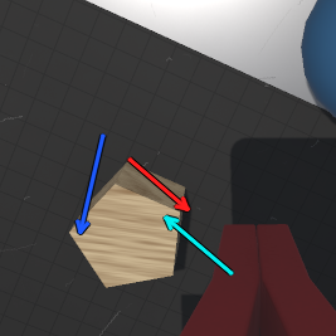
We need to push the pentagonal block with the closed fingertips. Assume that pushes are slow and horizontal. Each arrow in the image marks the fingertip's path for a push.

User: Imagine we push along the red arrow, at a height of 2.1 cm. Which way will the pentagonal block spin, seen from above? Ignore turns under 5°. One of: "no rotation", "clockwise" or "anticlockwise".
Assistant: clockwise
